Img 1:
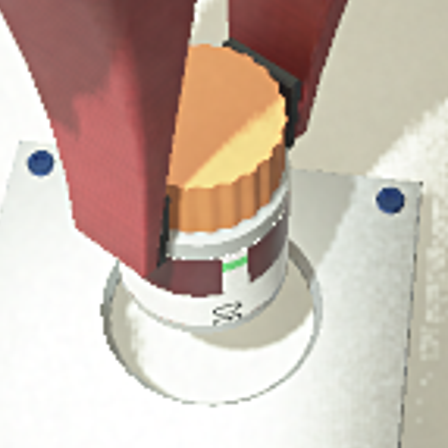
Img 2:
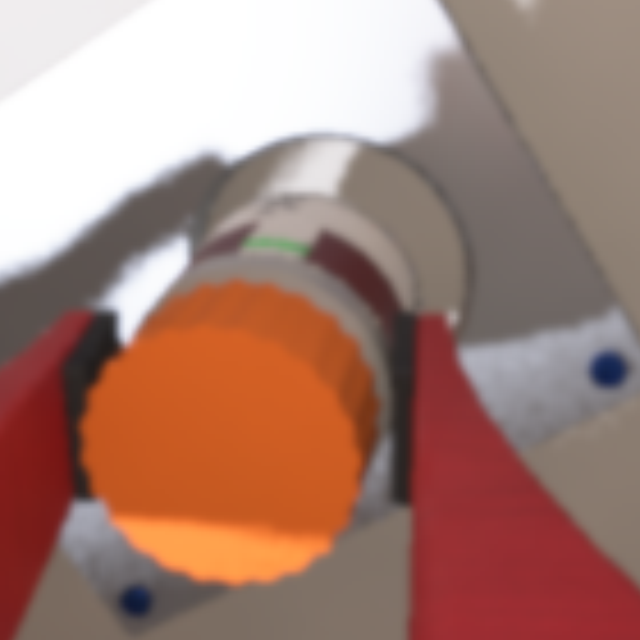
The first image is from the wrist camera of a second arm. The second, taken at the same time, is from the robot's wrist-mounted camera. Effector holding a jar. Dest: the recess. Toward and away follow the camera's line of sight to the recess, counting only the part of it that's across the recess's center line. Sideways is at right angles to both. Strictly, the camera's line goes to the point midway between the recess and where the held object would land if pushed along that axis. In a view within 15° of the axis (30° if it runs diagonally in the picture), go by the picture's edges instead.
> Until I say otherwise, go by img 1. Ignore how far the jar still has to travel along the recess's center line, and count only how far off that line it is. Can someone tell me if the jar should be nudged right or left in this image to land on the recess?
It should be nudged right.
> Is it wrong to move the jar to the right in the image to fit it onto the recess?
No
